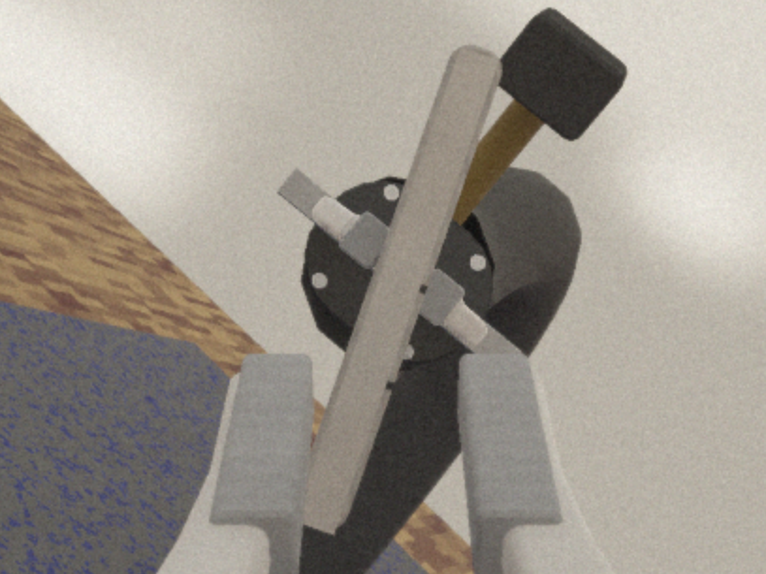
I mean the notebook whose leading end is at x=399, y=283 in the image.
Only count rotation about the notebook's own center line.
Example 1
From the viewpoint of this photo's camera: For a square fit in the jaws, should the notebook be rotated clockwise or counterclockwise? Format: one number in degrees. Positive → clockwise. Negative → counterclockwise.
+19.8
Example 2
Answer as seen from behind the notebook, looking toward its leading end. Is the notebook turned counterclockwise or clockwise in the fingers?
Clockwise
